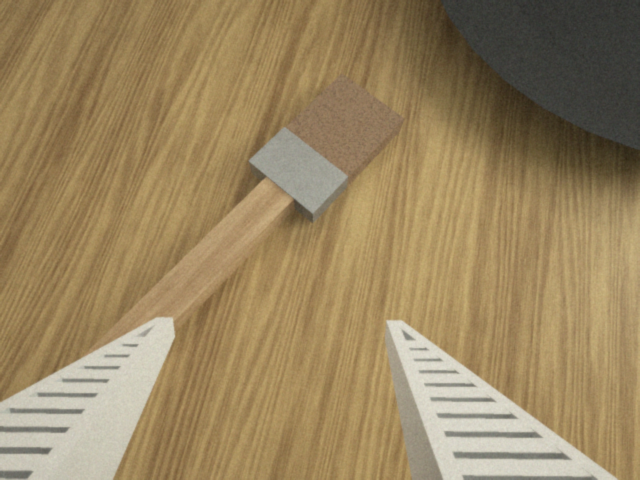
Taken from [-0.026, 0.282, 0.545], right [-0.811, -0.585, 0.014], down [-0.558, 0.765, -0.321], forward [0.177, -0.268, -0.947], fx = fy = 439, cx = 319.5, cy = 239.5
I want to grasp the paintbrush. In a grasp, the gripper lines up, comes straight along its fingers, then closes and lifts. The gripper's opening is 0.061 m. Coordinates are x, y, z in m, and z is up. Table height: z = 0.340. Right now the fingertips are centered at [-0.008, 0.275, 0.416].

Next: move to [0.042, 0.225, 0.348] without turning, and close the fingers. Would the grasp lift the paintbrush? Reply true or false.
false

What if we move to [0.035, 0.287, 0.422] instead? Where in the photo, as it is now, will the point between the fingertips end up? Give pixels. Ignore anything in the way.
[130, 271]
